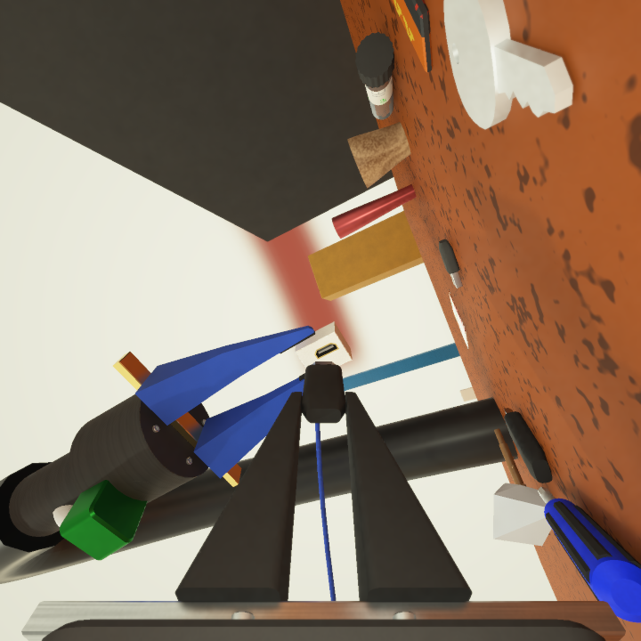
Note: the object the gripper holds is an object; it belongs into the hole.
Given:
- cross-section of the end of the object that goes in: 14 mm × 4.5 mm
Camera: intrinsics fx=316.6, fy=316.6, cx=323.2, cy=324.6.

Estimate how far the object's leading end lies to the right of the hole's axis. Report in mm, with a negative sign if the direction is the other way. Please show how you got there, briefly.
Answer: Tip at (323, 364), hole at (325, 350)
Gap along the axis ≈ 25.6 mm
Pushed straight in, it lands at (323, 344)
Its miss has a component of 2.2 px to the left
Scale that way ≈ 1.53 px/mm
Offset = 2.2 / 1.53 = 1.4 mm
Final answer: -1.4
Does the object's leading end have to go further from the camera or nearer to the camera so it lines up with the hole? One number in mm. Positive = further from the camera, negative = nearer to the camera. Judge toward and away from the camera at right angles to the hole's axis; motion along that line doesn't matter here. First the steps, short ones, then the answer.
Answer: Tip at (323, 364), hole at (325, 350)
Gap along the axis ≈ 25.6 mm
Pushed straight in, it lands at (323, 344)
Its miss has a component of 6.2 px nearer to the camera
Scale that way ≈ 1.34 px/mm
Offset = 6.2 / 1.34 = 4.6 mm
Final answer: 4.6
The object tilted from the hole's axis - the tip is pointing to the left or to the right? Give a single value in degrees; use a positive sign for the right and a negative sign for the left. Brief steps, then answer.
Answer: Tip at (323, 364)
30 mm back along its center line: (323, 392)
If it were straight, that would be at (323, 397)
The difference has a component of 0.0 px to the left
At about 2.04 px/mm, that's 0.0 / 2.04 = 0.0 mm
Its tail end leans asin(0.0 / 30) = 0° that way
Final answer: 0
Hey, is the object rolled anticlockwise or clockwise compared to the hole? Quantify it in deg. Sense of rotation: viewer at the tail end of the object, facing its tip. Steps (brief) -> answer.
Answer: Across its tip, its midline runs from (311, 364) to (335, 364)
Matched to the hole, that would run from (313, 370) to (334, 359)
So it's rolled about 30° clockwise
Final answer: 30 deg clockwise
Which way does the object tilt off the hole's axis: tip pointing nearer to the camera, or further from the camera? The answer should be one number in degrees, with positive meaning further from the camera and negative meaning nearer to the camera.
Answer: 6
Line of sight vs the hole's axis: 29 deg
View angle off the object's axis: 26 deg
